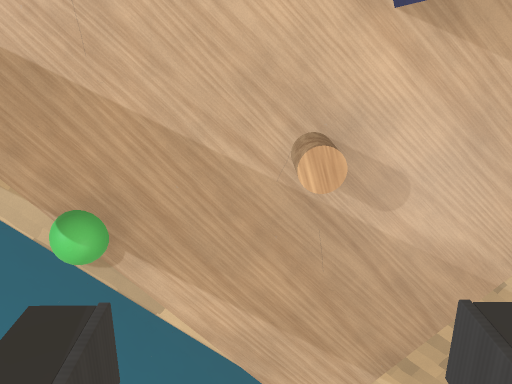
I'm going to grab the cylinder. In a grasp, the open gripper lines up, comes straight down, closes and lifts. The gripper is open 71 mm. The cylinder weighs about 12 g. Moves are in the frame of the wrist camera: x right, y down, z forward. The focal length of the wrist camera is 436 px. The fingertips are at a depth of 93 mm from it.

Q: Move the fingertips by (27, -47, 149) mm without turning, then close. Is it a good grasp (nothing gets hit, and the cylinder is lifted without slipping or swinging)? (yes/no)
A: yes

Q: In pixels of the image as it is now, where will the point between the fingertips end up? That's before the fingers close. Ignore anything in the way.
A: (315, 163)

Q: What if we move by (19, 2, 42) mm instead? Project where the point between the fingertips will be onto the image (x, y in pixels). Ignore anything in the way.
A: (337, 299)

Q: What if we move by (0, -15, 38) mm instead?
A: (276, 248)

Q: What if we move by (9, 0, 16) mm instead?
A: (315, 318)

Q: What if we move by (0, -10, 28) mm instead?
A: (277, 269)

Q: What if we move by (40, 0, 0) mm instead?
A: (474, 340)

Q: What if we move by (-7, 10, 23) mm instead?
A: (250, 347)

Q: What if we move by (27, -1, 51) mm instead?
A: (357, 286)
